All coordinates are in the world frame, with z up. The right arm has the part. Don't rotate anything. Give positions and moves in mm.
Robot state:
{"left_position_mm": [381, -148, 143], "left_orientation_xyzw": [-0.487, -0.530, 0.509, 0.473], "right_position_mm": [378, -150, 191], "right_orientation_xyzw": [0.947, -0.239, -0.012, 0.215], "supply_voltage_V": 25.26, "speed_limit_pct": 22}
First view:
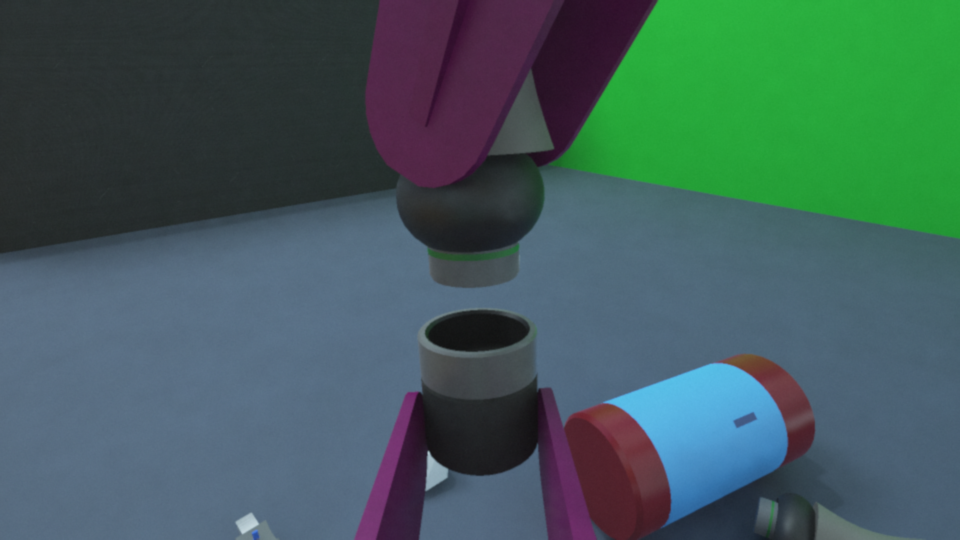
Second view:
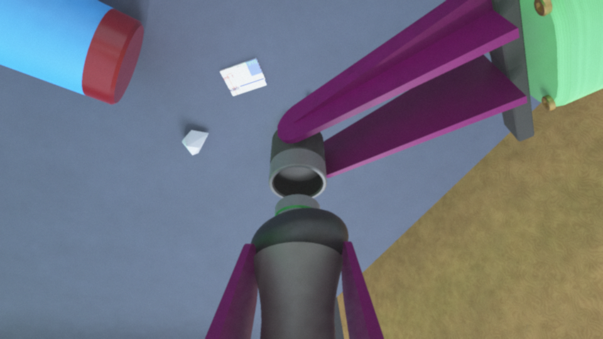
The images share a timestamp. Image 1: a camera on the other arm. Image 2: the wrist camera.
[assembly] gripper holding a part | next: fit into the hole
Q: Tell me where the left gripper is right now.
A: [381, -148, 143]
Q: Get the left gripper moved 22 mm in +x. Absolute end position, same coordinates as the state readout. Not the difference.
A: [403, -148, 143]
